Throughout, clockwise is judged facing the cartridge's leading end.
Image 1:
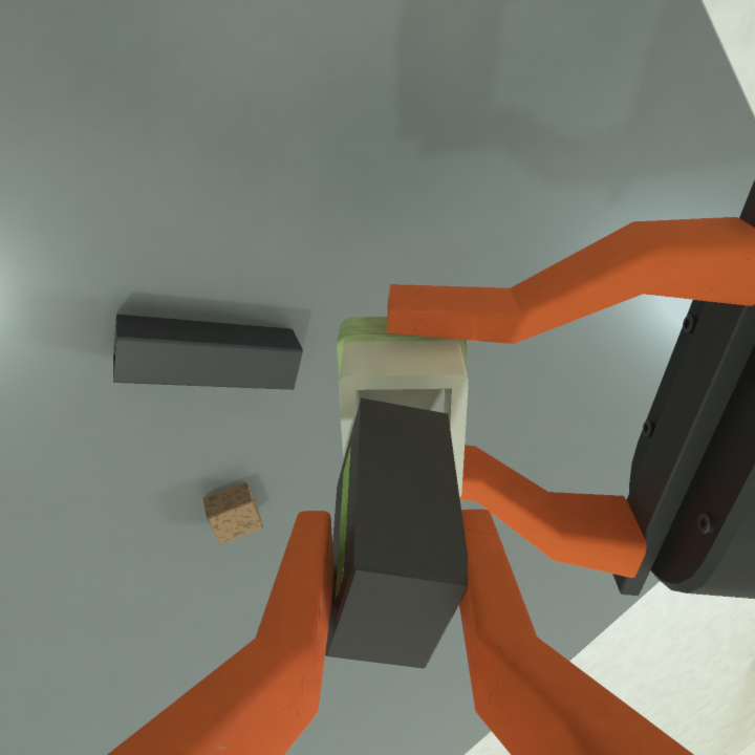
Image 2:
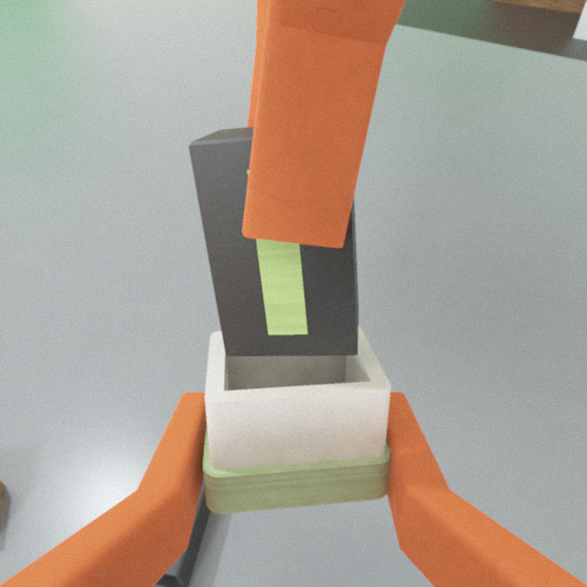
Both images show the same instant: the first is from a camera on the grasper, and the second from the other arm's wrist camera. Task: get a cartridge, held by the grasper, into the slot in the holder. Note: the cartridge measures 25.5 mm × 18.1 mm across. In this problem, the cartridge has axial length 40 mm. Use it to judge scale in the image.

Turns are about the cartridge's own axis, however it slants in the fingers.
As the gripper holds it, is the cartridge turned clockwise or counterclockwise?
counterclockwise
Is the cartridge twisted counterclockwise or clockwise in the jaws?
counterclockwise
